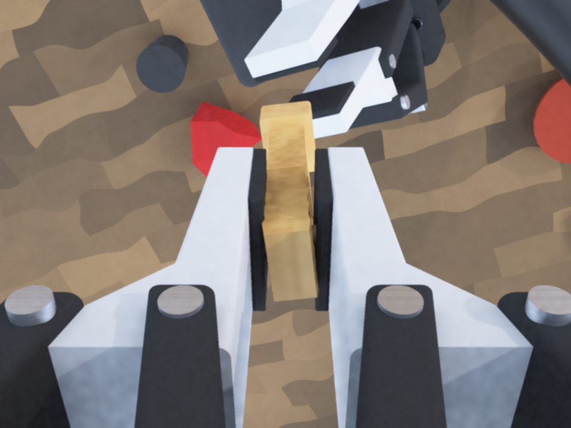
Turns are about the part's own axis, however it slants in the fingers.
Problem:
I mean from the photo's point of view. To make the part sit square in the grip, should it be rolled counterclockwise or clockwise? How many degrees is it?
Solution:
clockwise, 7 deg
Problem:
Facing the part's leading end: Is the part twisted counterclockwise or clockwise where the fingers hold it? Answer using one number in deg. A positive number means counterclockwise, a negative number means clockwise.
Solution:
-7
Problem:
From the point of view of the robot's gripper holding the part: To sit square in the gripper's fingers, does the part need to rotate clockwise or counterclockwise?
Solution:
clockwise
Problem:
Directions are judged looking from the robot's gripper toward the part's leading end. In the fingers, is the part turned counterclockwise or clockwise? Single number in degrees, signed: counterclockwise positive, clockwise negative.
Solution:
+7
